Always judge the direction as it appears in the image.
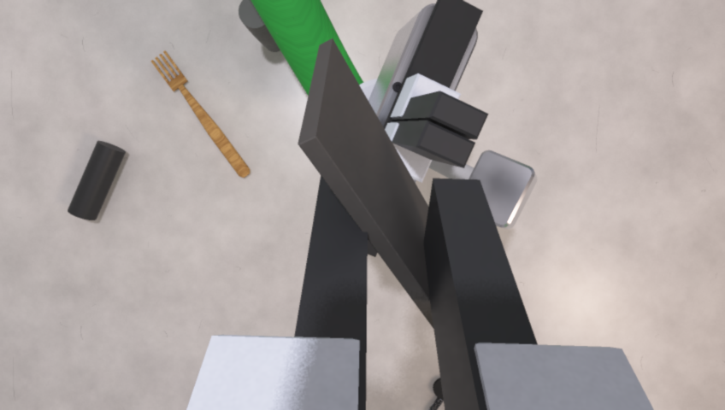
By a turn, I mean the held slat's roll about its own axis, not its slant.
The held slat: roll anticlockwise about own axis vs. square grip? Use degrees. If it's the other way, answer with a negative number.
29
